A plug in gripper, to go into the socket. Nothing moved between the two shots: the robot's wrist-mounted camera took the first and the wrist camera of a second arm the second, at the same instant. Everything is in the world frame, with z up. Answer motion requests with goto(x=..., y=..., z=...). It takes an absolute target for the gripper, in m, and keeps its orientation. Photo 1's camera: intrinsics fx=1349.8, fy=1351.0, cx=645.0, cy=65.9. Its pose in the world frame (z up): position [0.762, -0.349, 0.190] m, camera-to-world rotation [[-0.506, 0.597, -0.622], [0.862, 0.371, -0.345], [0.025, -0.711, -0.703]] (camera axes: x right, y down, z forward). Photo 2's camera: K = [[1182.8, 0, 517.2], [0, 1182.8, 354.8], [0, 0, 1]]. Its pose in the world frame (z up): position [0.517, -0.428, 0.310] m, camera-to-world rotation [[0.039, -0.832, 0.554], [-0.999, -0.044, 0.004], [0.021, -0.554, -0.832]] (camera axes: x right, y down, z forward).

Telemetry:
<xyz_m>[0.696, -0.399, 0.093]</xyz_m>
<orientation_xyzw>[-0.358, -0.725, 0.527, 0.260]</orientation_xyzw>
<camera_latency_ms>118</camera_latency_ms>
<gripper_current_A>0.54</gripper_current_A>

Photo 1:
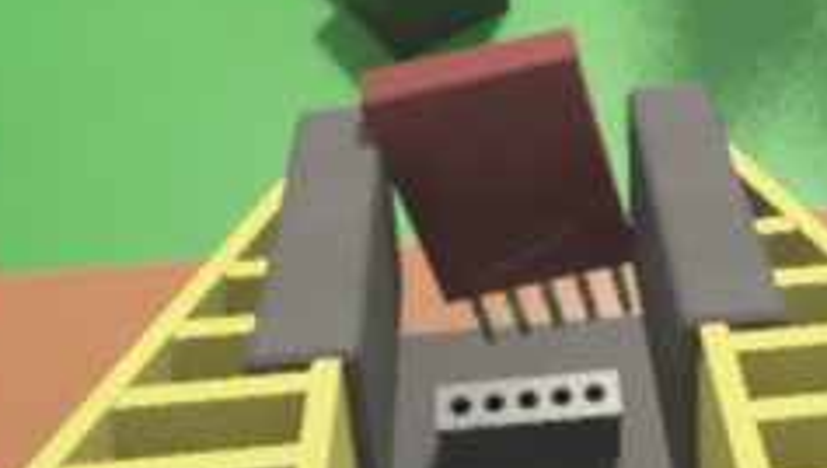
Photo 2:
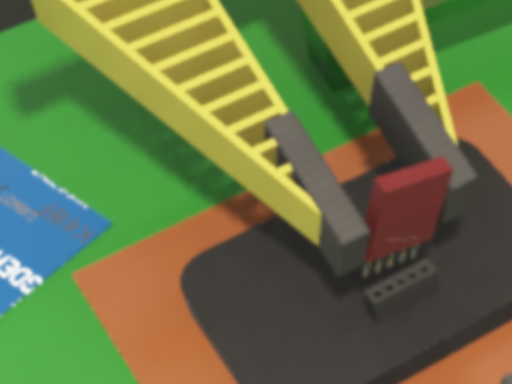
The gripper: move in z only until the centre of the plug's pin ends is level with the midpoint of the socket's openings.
goto(x=0.696, y=-0.399, z=0.082)
